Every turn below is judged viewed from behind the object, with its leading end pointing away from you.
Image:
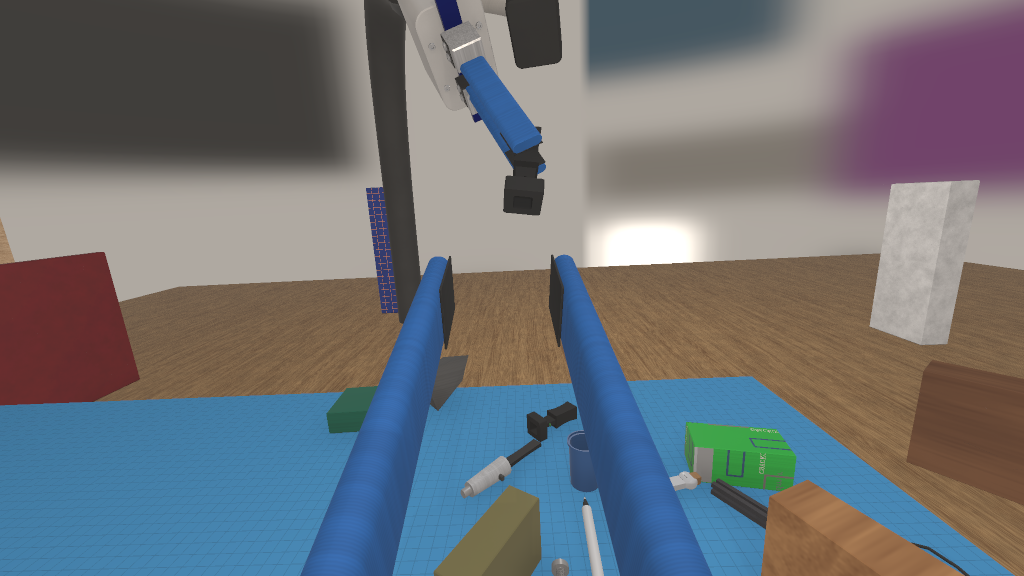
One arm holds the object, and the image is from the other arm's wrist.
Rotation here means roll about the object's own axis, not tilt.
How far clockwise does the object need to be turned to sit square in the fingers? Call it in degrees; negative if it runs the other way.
13
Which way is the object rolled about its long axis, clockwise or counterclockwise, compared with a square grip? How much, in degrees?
Counterclockwise, 13°
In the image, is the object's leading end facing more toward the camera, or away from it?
Toward
